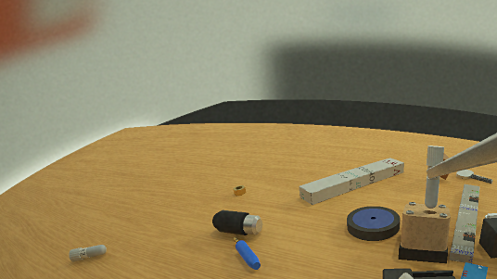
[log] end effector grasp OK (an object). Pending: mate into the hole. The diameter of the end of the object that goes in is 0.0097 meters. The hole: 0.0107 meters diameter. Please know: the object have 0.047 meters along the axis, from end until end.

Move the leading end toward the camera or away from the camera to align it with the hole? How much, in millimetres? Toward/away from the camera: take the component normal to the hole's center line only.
Unclear from this view: probably between 11.0 mm toward and 2.0 mm away. A closer look or another angle would help.
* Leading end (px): [430, 208]
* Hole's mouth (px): [429, 212]
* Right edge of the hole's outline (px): [436, 212]
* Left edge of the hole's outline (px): [422, 211]
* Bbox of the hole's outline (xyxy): [422, 210, 436, 214]
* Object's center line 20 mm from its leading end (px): [432, 182]
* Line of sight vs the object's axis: 76°
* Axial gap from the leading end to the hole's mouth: 3.1 mm
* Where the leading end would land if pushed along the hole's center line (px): [430, 212]
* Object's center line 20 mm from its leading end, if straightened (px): [432, 182]
